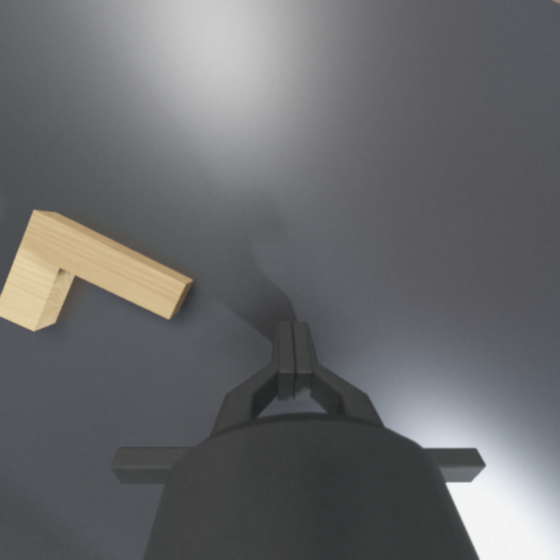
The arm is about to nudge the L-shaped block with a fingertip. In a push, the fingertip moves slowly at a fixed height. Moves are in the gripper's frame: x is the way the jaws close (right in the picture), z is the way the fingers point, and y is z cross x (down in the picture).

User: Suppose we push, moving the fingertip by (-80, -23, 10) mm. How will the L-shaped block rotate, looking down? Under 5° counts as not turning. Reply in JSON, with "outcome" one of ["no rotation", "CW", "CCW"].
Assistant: {"outcome": "no rotation"}

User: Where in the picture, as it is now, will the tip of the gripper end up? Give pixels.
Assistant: (128, 284)

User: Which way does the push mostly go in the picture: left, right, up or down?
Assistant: left

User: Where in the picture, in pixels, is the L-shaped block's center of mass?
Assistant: (88, 272)

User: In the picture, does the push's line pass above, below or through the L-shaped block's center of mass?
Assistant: Through it

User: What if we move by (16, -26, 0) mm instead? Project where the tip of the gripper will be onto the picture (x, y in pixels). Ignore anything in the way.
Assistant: (328, 293)

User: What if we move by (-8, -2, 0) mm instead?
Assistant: (275, 332)

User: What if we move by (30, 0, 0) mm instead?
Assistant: (349, 335)
